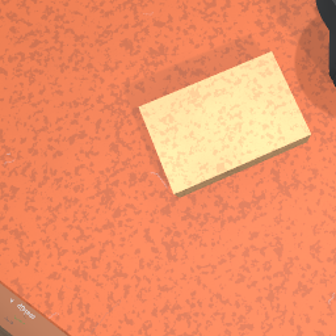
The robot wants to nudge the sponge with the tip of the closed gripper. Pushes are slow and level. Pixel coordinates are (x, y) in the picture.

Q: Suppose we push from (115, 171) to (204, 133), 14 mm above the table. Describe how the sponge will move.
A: It slides along with almost no turn.
